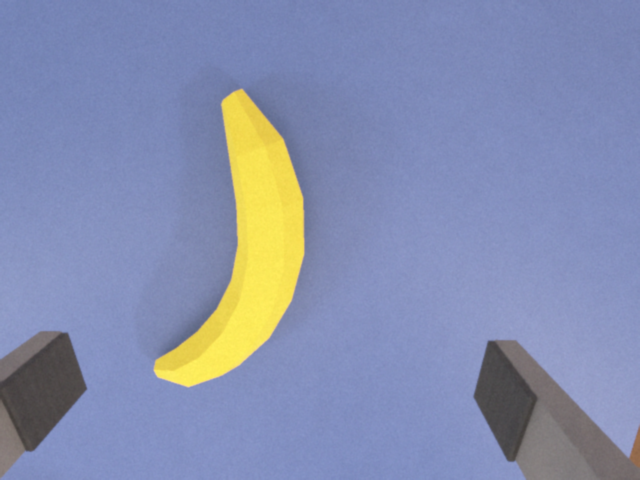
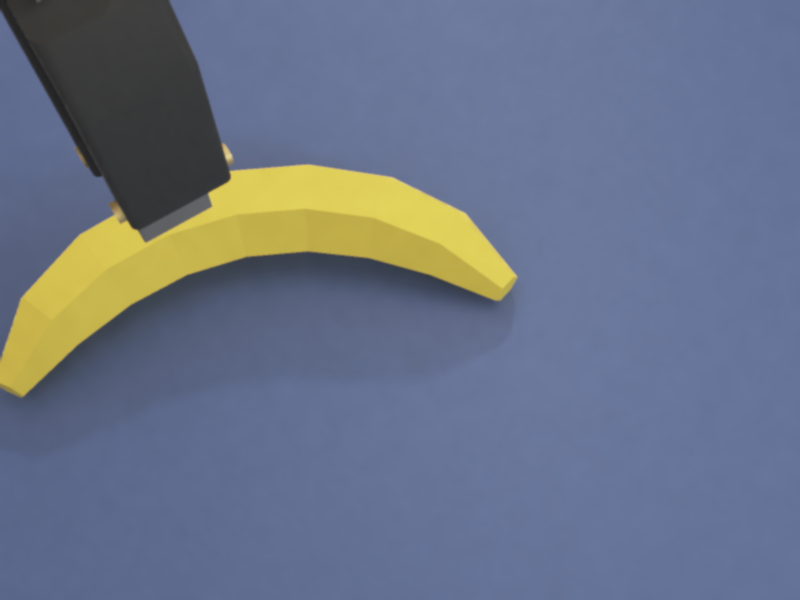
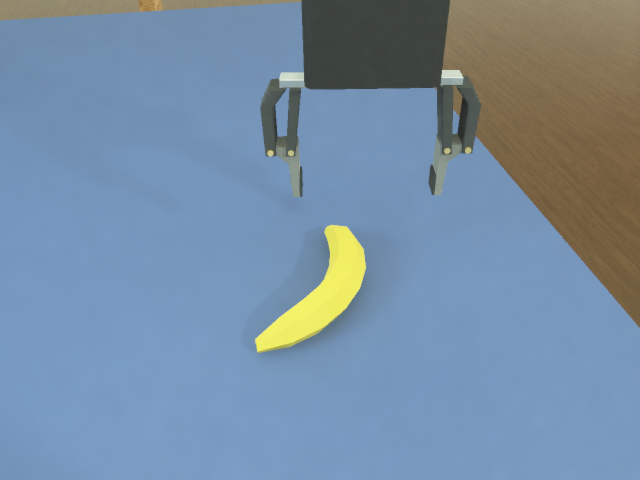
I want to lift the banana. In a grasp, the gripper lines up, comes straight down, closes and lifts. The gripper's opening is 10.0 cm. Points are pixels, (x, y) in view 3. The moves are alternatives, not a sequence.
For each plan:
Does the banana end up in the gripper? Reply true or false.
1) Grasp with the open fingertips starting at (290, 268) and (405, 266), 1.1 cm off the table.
true
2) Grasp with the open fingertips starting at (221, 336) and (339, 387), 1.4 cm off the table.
false
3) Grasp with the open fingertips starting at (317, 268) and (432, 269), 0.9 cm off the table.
true
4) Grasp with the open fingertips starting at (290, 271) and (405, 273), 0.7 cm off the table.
true
